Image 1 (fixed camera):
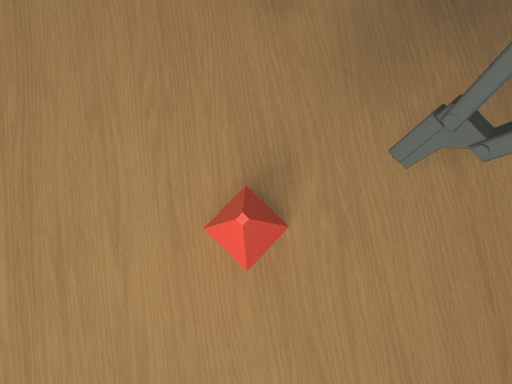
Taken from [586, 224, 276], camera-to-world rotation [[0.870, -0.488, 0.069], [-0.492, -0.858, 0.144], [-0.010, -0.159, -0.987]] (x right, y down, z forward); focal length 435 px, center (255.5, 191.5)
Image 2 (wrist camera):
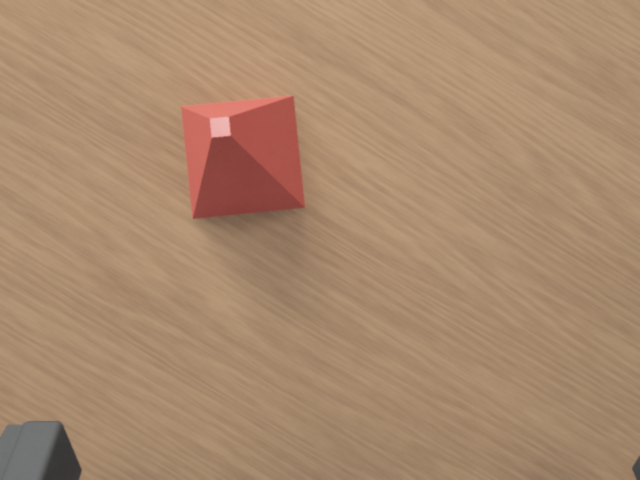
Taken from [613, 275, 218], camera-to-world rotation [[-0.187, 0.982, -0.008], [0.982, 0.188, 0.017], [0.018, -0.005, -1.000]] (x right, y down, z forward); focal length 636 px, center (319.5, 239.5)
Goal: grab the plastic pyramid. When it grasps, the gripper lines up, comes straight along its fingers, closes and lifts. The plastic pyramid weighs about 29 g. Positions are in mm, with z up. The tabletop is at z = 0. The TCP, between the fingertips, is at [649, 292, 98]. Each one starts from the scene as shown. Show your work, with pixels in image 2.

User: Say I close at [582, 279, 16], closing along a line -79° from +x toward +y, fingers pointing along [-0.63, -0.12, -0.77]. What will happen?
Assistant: Open fingertips: [170, 146] and [509, 148]
Their height above the table: 16 mm
Way in: clear.
The fingers overlap it by 24 mm from their tips.
Width at the pads: 32 mm
Once gripped, the pads press on it about 20° from head-on.
Weight: about 29 g
Center of mass: [237, 150]
The pads can hold that.
Answer: It's held firmly, and lifts cleanly.

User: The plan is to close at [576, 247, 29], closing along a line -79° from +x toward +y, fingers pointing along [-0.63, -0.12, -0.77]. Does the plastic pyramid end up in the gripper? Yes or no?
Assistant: Open fingertips: [57, 101] and [421, 104]
Their height above the table: 29 mm
Way in: clear.
The fingers overlap it by 31 mm from their tips.
Width at the pads: 24 mm
Once gripped, the pads press on it about 15° from head-on.
Weight: about 29 g
Center of mass: [237, 150]
The pads can hold that.
Answer: Yes
